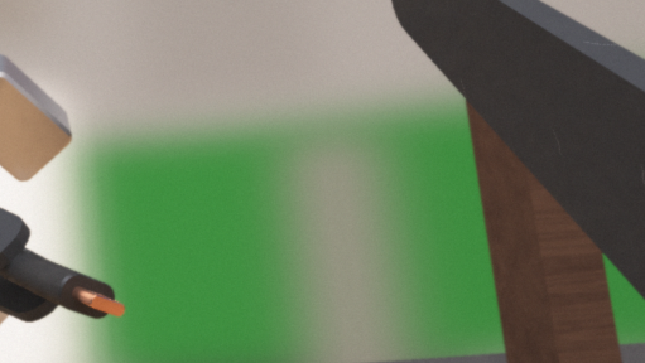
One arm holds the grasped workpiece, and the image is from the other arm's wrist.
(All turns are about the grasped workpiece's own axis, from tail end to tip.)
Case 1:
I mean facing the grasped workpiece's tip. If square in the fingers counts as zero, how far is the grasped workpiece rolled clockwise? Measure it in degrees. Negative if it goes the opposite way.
-26.0
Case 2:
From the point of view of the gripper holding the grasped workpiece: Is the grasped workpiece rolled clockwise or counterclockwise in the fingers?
clockwise
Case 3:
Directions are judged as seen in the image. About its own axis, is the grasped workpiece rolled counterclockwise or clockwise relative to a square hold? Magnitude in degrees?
26.0° counterclockwise
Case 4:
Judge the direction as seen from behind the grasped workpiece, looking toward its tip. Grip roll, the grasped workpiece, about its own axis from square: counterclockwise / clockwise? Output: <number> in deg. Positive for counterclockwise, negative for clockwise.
-26.0
